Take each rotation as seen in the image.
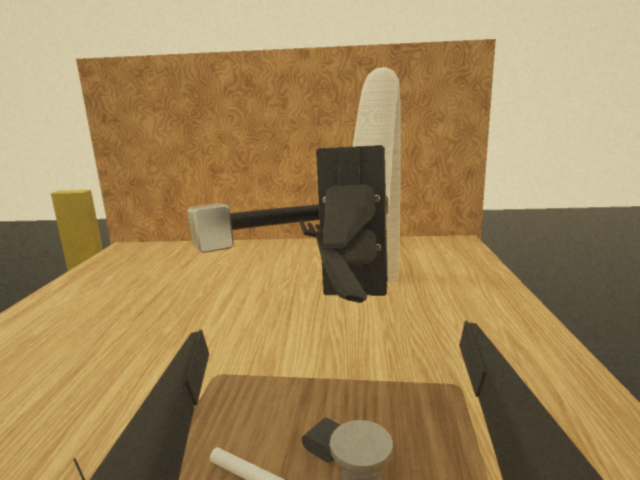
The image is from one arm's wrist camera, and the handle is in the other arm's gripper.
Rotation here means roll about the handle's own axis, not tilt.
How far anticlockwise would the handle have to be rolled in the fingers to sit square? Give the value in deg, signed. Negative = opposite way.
16.4
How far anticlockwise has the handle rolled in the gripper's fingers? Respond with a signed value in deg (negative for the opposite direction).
-16.4
